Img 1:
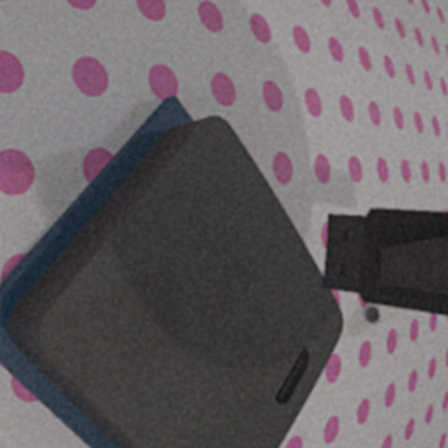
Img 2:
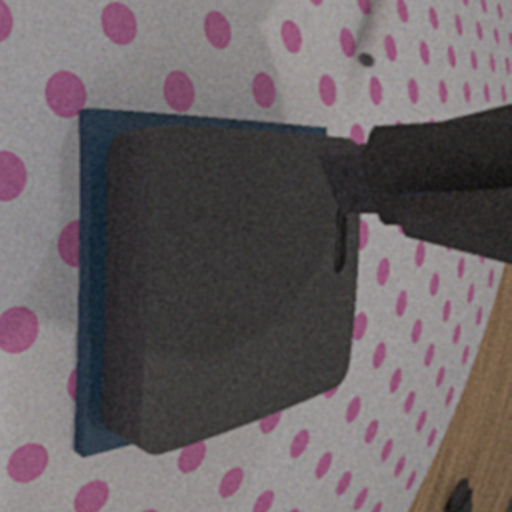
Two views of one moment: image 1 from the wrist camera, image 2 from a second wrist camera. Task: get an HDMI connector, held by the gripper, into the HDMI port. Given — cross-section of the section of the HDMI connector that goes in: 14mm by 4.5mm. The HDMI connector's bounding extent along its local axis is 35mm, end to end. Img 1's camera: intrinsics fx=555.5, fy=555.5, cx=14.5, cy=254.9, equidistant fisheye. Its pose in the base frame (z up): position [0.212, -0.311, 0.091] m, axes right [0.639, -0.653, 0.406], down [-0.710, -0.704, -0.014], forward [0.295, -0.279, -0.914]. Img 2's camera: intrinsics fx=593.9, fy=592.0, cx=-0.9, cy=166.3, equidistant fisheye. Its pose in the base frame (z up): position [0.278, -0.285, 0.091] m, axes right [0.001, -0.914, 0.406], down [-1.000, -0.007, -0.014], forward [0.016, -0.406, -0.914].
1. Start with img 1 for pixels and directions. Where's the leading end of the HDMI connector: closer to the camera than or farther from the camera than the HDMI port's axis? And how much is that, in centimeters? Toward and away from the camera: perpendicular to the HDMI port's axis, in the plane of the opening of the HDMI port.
Closer, 1.06 cm
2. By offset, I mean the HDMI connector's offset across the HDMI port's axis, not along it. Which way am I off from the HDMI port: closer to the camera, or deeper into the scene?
Closer to the camera.
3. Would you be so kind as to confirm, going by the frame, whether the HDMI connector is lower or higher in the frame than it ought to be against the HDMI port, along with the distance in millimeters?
Higher, 26.2 mm
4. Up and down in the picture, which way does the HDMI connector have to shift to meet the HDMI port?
Down
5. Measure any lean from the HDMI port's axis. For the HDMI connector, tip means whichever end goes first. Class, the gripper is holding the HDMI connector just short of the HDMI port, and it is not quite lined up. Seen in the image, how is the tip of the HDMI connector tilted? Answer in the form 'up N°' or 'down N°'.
up 5°
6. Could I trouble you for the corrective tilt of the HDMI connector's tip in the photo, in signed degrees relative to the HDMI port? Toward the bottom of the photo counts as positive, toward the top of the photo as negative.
+5°
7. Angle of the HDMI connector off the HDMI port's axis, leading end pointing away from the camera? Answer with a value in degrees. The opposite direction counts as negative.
-7
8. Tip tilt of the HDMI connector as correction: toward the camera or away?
As correction, the tip should be tilted 7° away from the camera.
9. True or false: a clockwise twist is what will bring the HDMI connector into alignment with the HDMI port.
True
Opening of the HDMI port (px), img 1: (294,377)
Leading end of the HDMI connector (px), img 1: (330,251)
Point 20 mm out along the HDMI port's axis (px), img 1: (370,391)
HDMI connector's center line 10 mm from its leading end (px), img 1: (376,255)
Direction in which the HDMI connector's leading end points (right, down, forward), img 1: [-0.50, -0.09, 0.86]
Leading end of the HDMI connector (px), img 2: (332,176)
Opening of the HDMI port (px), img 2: (341,240)
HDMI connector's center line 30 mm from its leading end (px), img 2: (494,174)
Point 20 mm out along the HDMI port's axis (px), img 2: (419,247)
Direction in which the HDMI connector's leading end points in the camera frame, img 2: [-0.54, 0.02, 0.84]
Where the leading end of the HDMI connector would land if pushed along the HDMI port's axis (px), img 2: (275,176)
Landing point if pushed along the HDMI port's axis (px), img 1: (276,252)
